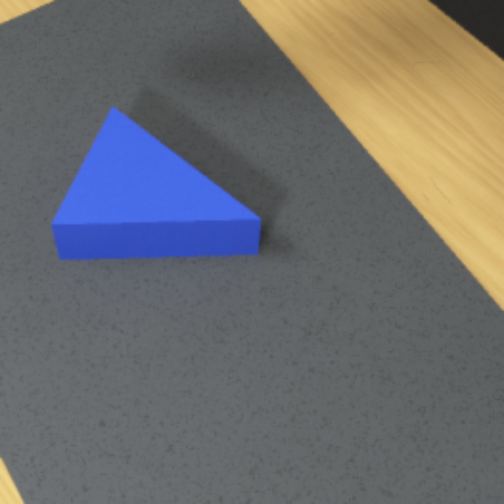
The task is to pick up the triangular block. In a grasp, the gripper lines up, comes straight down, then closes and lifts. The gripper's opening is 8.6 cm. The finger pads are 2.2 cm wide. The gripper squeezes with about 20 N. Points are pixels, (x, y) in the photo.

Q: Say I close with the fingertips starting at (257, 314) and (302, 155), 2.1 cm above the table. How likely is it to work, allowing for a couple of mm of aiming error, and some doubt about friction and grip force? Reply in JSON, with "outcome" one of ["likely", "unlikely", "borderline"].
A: {"outcome": "borderline"}
